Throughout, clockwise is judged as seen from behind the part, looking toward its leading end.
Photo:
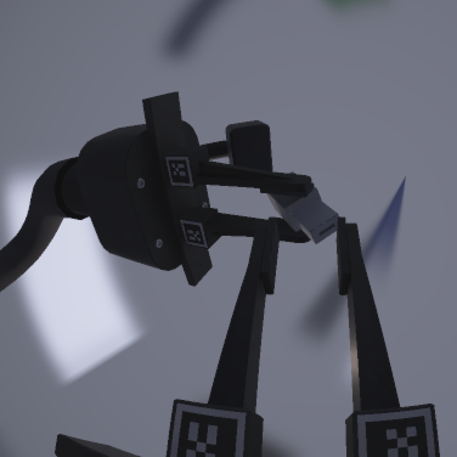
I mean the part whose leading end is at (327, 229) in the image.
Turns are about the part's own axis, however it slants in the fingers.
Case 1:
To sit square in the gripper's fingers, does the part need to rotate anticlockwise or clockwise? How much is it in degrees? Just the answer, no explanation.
20° anticlockwise
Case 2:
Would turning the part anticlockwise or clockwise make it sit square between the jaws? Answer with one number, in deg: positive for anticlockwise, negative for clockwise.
20
